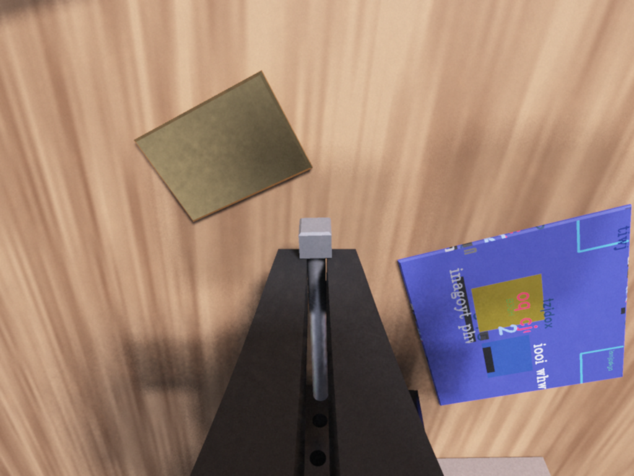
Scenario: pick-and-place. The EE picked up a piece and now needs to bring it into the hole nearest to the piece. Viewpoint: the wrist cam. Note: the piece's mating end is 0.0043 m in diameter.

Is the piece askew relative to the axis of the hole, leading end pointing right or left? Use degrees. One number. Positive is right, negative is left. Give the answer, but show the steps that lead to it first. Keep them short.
Leading end at (320, 394)
50 mm back along its center line: (316, 254)
If it were straight, that would be at (321, 250)
The difference has a component of 5.6 px left
At about 4.42 px/mm, that's 5.6 / 4.42 = 1.3 mm
Its rear end leans asin(1.3 / 50) = 1° that way, so its leading end points right
Answer: 1
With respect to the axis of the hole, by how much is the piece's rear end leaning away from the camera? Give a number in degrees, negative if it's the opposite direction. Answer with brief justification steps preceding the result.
If it were straight, the piece would be seen about 38° from end-on
It's seen about 36° from end-on
Its rear end leans 38 - 36 = 2° toward the camera, so its leading end points away from the camera
Answer: -2
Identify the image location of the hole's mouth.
(319, 420)
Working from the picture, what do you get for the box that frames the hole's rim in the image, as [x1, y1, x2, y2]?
[312, 413, 327, 427]
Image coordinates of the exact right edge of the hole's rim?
(327, 420)
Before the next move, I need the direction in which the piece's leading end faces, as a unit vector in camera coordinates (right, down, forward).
[0.03, 0.83, 0.55]
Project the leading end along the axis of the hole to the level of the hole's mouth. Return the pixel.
(320, 420)
